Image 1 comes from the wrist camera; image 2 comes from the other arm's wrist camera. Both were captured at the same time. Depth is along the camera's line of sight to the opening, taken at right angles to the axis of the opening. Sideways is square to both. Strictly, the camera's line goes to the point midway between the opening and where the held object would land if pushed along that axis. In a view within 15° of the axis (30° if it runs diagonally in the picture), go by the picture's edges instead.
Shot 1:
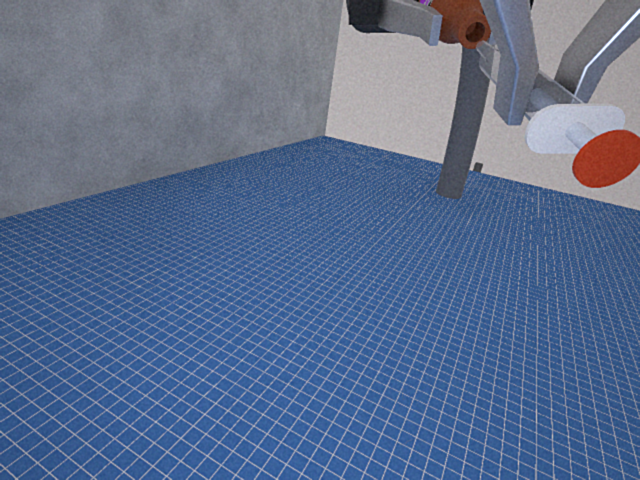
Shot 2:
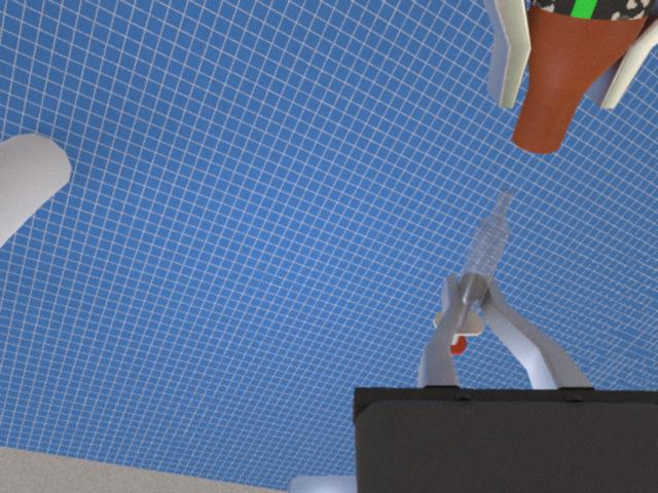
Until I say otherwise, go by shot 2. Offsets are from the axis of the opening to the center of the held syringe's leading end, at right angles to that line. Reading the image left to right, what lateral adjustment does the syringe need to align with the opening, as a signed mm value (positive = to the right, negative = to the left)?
+2.7 mm
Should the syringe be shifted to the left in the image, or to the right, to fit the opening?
It should be shifted to the right.
